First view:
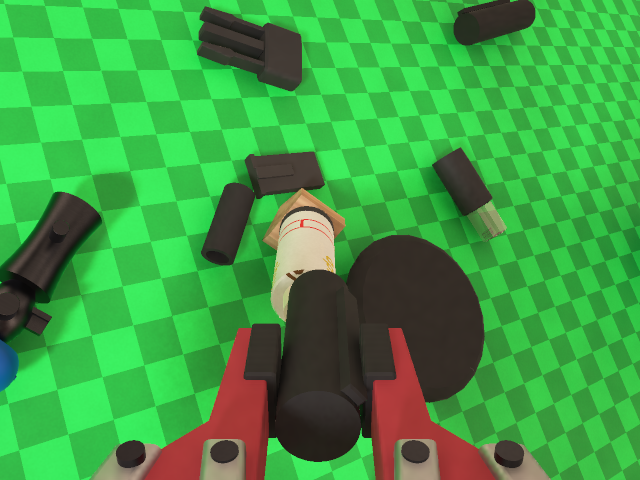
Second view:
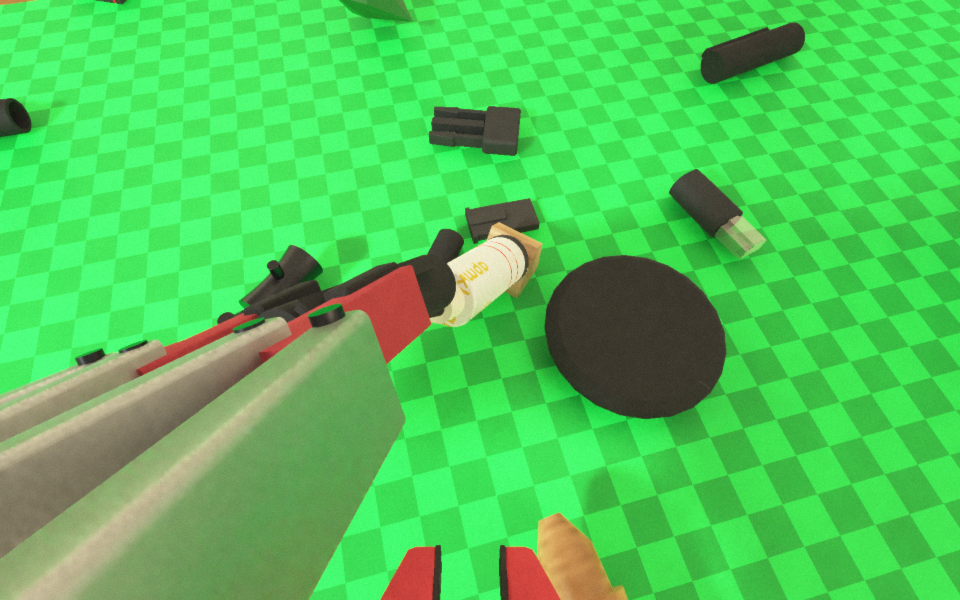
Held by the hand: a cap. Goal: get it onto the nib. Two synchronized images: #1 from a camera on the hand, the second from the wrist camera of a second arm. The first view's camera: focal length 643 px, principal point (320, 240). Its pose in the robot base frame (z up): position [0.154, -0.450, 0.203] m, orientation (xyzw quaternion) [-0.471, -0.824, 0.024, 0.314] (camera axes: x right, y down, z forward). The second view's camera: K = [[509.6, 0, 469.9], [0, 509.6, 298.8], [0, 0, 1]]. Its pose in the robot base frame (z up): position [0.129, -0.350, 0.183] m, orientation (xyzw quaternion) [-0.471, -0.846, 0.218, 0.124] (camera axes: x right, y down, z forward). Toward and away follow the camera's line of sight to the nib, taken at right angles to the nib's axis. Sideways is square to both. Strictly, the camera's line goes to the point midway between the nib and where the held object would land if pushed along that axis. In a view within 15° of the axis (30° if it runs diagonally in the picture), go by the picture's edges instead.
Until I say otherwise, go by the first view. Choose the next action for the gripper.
Swing the cap's rear end 3° farther from the camera, pivoting on its leading end. Shift the cap 4 mm left and 9 mm farther from the camera. Then slide it straight on.
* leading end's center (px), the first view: (319, 296)
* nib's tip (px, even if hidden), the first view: (302, 322)
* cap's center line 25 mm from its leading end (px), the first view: (318, 344)
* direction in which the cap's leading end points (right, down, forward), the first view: [0.00, -0.37, 0.93]
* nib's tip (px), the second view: (427, 312)
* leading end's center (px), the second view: (431, 282)
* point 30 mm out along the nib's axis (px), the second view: (366, 354)
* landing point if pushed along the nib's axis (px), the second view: (432, 281)
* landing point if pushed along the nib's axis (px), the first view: (319, 295)
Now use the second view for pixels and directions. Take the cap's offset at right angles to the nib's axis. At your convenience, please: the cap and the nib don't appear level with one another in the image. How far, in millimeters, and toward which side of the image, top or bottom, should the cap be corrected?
Toward the bottom, 7 mm
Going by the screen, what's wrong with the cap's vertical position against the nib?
It's high
